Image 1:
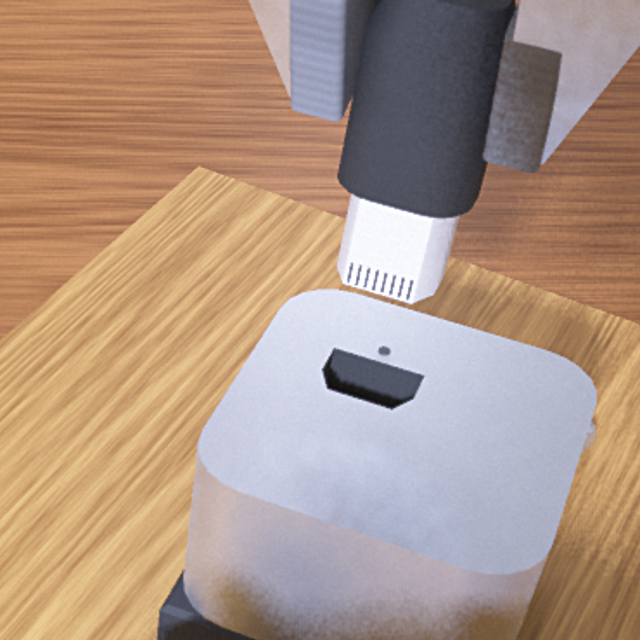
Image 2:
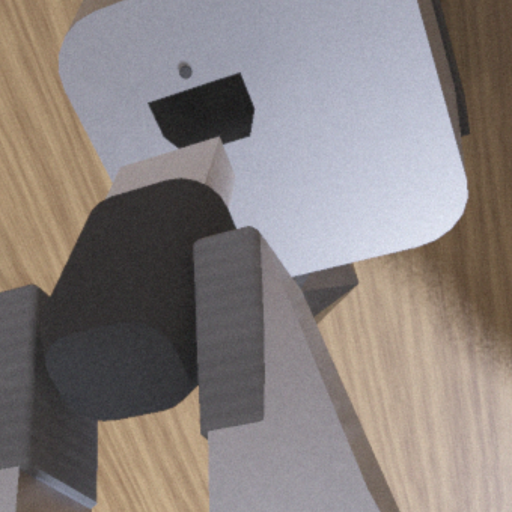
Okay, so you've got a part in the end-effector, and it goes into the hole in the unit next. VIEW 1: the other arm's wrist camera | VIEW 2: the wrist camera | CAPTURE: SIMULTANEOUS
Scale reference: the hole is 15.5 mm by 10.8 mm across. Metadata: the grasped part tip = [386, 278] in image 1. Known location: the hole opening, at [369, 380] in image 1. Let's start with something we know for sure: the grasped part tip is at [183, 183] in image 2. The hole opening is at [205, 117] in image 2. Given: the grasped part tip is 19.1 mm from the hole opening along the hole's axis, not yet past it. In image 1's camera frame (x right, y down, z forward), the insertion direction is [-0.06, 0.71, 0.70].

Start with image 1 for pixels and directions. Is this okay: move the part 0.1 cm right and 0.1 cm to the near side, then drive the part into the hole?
No. Tilt the part's rear end 4.7° to the near side, pivoting on its tip. Then make that move, and push it straight in.
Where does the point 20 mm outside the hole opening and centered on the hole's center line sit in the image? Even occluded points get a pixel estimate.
[392, 276]
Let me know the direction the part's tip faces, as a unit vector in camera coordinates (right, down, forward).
[-0.10, 0.76, 0.64]
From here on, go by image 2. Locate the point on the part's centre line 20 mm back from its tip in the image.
[156, 258]
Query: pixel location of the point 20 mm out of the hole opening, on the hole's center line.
[189, 187]
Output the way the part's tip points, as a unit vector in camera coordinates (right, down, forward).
[0.20, -0.60, 0.77]
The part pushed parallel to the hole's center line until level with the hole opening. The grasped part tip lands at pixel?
[199, 116]
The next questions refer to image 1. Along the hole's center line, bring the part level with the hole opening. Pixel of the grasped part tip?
[365, 376]
